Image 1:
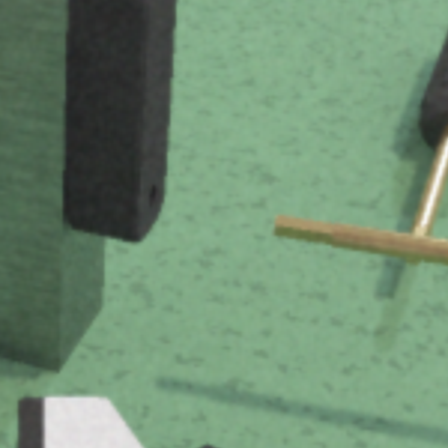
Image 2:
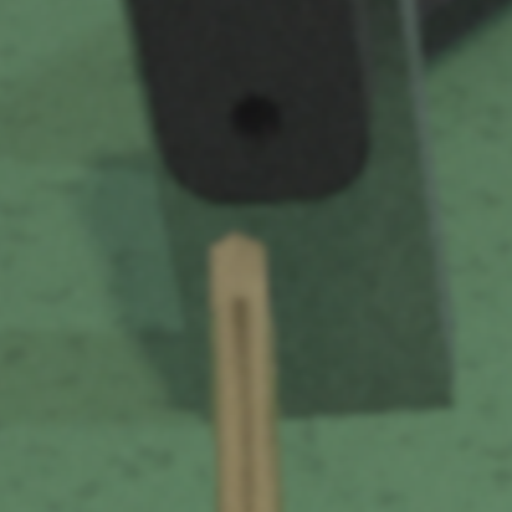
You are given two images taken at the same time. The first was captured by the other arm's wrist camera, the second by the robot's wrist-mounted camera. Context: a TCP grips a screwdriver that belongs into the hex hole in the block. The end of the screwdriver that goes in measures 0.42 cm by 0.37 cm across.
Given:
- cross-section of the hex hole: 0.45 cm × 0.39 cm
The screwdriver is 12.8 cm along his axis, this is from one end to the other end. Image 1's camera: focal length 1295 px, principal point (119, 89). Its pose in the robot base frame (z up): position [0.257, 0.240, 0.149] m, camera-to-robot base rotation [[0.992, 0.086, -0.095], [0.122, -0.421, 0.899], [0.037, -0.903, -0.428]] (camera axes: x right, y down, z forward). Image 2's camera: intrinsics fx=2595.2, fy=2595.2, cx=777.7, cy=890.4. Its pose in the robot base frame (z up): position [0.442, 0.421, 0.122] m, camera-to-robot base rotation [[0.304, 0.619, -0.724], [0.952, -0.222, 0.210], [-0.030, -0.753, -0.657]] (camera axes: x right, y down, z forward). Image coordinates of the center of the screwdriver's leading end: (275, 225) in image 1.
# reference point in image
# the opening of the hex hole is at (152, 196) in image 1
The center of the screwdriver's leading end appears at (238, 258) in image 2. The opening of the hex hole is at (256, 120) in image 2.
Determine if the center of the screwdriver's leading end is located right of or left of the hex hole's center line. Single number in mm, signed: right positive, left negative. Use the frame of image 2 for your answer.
0.4
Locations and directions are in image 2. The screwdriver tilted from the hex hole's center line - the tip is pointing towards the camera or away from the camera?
Away
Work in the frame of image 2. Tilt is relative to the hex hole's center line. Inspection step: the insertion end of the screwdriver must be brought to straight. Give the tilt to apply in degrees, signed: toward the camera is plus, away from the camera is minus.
2°
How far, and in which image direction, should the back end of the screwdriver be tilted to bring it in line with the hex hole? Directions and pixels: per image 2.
5° to the left
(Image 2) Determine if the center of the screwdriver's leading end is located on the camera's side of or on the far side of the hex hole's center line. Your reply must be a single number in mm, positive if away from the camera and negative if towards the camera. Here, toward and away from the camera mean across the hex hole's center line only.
0.5
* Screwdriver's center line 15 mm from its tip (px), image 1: (363, 239)
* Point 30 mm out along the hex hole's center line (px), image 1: (319, 232)
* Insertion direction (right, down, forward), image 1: [-0.94, -0.18, 0.30]
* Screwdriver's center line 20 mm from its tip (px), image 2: (244, 395)
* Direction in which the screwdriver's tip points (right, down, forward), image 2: [-0.18, -0.64, 0.75]
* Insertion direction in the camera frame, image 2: [-0.08, -0.65, 0.75]
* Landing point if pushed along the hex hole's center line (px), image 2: (260, 126)
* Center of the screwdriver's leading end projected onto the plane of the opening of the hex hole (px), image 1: (152, 198)
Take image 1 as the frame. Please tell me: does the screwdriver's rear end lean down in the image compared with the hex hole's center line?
No
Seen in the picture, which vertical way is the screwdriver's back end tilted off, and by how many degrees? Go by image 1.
Up, 3°
